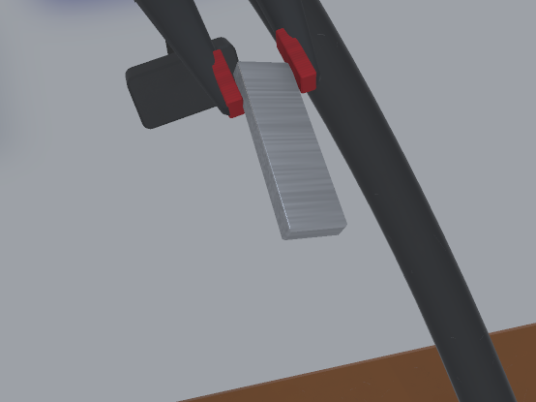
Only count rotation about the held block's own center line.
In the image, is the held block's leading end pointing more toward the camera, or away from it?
Toward
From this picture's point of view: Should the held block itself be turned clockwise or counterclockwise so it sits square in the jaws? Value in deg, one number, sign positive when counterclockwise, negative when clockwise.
21.8
